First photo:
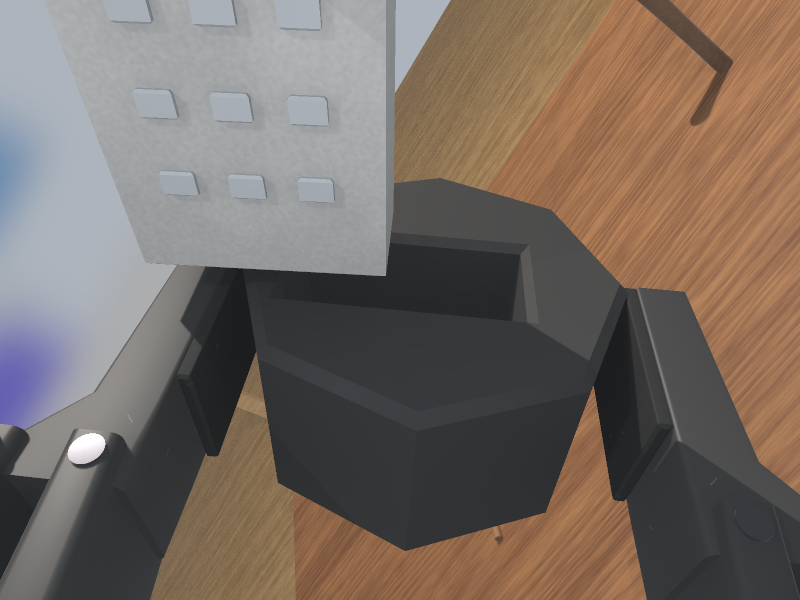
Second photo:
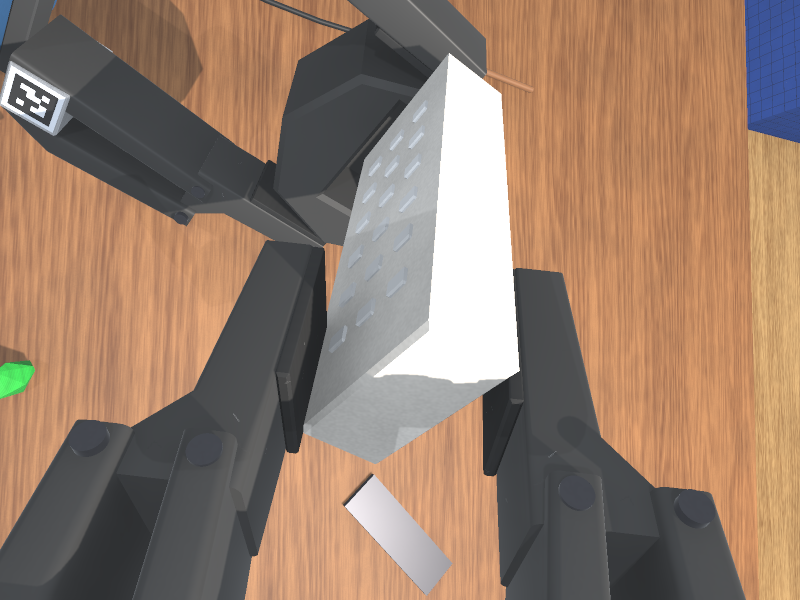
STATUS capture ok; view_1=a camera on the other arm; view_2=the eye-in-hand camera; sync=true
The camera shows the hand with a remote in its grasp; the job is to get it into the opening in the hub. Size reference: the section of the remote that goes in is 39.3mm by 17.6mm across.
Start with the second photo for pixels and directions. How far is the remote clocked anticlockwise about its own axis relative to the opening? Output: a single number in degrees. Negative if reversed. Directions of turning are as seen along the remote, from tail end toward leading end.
+2
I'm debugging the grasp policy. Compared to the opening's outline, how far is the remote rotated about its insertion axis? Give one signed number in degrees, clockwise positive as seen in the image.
-2°
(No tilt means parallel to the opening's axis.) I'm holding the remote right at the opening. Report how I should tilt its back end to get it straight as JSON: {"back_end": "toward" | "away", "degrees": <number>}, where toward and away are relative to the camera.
{"back_end": "away", "degrees": 4}
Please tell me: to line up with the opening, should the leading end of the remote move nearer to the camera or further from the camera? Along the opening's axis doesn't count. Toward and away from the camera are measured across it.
further
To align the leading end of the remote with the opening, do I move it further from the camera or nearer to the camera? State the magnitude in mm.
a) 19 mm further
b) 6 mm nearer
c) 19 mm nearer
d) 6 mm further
a
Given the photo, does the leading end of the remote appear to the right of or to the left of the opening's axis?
right
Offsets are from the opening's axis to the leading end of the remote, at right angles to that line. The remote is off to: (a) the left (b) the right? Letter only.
b
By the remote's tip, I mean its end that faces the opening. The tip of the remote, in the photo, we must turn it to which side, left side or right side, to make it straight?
left
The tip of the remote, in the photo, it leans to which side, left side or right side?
right
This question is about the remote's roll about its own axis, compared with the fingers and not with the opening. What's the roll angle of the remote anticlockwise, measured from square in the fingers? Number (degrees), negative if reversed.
-32
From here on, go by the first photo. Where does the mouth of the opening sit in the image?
(408,269)
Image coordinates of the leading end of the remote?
(277,239)
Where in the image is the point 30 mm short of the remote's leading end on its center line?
(248,69)
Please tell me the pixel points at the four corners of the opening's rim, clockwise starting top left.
(306,229), (521,248), (529,316), (280,293)
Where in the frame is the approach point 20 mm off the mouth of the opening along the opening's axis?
(415,167)
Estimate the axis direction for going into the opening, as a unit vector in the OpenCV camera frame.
[-0.04, 0.77, 0.64]
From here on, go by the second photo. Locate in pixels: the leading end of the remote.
(429,126)
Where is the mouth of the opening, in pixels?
(384,171)
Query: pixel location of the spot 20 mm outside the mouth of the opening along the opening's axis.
(381,214)
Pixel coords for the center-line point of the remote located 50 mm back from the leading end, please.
(416,241)
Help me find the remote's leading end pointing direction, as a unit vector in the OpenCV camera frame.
[0.09, -0.71, 0.70]
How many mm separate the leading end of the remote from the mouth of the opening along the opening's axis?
5 mm
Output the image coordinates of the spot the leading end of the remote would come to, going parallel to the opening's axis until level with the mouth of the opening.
(429,117)
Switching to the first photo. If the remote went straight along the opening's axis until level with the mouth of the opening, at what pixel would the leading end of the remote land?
(279,262)
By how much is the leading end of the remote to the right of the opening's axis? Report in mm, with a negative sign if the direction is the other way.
-23
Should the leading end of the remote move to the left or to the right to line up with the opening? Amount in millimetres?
right, 23 mm
